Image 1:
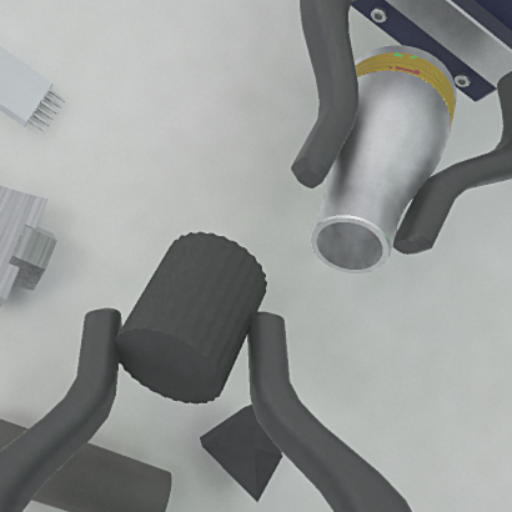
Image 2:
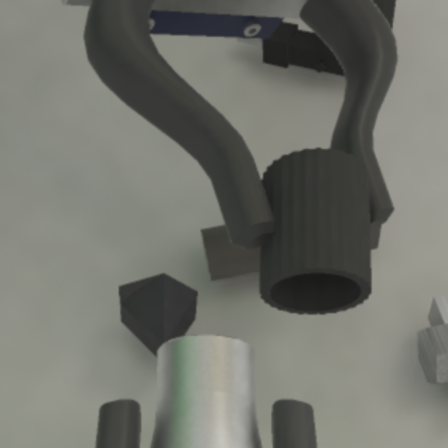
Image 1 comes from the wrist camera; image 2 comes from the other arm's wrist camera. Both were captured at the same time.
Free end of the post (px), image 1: [349, 246]
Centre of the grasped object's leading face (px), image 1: [216, 272]
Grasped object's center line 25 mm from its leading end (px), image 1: [176, 350]
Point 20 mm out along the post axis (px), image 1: [330, 306]
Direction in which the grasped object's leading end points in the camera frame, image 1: [0.37, -0.73, 0.57]
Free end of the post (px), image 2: [206, 352]
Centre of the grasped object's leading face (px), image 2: [315, 293]
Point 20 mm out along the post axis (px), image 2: [206, 264]
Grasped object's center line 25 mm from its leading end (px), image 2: [314, 197]
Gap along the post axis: 19.4 mm
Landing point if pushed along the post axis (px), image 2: [318, 372]
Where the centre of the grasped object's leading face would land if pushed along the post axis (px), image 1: [241, 218]
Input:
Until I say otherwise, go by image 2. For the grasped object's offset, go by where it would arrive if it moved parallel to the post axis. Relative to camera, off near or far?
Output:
Far
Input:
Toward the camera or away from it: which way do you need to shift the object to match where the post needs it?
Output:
Toward
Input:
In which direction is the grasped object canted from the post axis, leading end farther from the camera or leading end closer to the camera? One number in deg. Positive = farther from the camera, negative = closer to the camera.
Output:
1
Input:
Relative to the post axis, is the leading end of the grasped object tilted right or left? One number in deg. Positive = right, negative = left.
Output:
-2
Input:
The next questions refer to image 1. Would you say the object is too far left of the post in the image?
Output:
Yes
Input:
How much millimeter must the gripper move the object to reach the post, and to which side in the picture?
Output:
28.1 mm to the right
